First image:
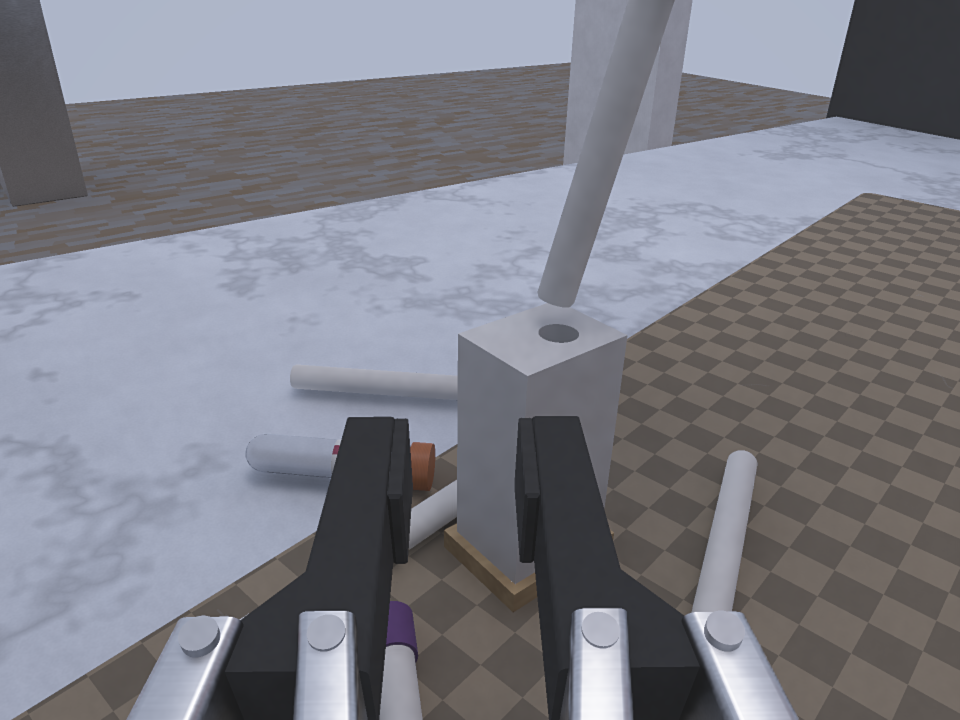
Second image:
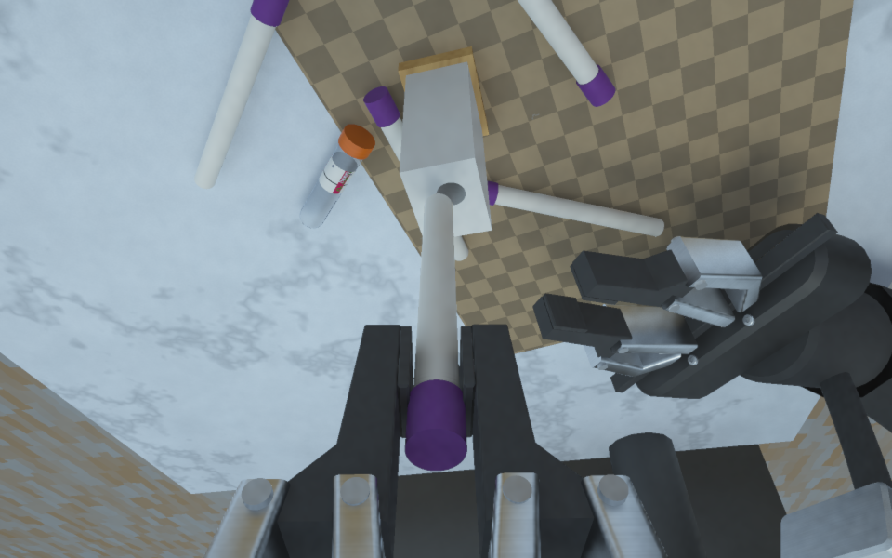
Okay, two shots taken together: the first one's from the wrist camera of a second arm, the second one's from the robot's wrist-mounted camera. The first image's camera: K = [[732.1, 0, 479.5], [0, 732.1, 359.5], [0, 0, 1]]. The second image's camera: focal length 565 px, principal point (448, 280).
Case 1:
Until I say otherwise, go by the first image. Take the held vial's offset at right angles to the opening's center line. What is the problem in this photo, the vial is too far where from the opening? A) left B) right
A
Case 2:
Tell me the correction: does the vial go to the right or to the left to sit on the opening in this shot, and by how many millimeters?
To the right, 2 millimeters
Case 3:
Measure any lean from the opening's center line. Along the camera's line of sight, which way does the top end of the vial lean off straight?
Away from the camera
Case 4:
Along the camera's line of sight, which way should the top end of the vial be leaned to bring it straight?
Toward the camera
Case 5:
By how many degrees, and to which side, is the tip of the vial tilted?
13° to the left
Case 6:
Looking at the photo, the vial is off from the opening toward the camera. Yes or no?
No
